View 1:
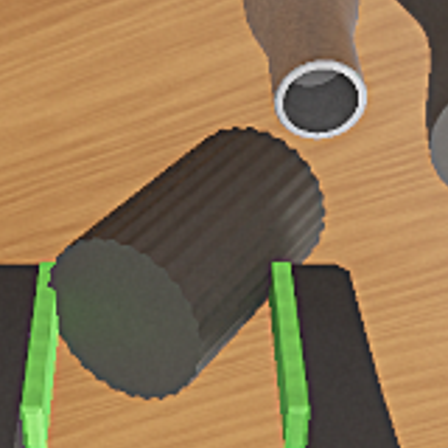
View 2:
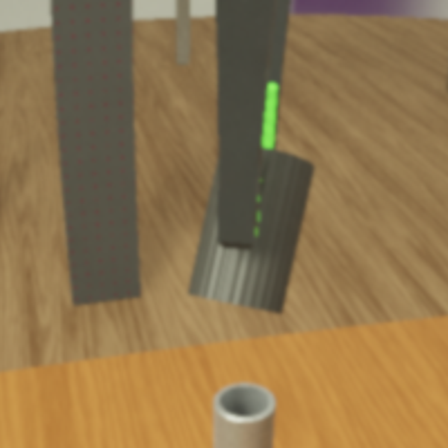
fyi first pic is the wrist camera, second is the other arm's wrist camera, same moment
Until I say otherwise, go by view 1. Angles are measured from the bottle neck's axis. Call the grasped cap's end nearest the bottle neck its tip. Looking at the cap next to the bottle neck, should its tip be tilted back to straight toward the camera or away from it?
Its tip should be tilted back toward the camera.
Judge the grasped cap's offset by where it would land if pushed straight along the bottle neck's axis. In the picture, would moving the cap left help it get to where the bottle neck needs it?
No
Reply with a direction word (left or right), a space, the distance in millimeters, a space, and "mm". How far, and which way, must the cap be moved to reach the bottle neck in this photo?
right 10.1 mm
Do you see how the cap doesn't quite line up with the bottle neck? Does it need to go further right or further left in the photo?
It needs to go further right.
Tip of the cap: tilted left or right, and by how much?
Right by 29°
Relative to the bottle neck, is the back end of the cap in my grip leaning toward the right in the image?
No
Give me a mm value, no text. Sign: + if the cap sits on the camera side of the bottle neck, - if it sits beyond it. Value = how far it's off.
-1.7
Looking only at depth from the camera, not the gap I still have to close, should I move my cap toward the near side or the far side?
Toward the near side.
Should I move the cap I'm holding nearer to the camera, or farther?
I should move it nearer.
